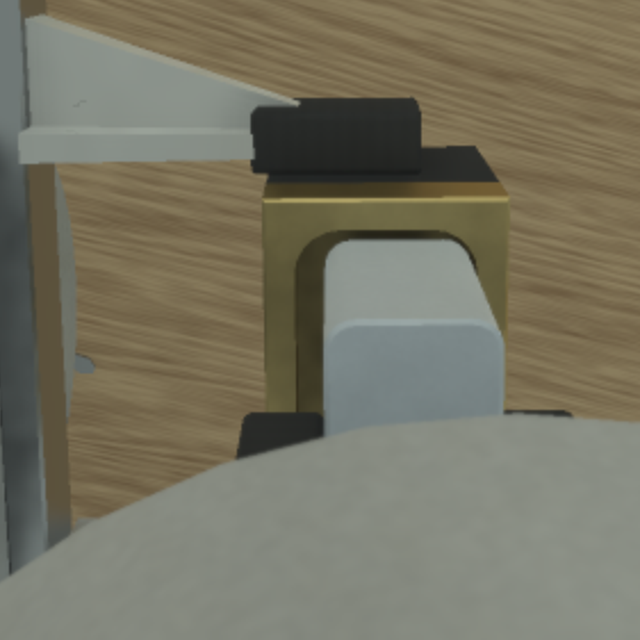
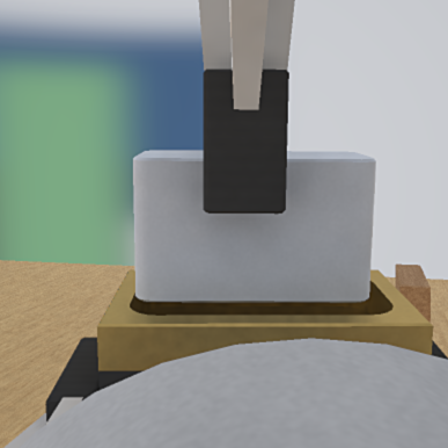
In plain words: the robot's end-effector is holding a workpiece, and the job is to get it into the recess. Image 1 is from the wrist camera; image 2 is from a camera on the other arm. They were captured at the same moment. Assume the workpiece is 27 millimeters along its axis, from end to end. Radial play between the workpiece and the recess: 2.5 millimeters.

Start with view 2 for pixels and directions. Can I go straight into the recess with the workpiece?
Yes. It's lined up and straight, so guide it straight in.
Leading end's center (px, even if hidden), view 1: [396, 408]
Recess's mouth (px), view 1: [385, 417]
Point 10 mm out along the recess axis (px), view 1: [390, 457]
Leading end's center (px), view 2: [250, 286]
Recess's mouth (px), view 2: [258, 292]
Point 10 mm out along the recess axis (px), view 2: [259, 244]
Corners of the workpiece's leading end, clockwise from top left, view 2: [148, 273], [348, 274], [370, 302], [135, 301]
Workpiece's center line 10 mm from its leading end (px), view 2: [251, 238]
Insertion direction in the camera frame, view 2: [0.00, 0.99, 0.16]
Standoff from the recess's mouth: 0.7 mm
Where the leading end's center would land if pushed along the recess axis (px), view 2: [250, 290]
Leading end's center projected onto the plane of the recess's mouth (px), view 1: [396, 405]
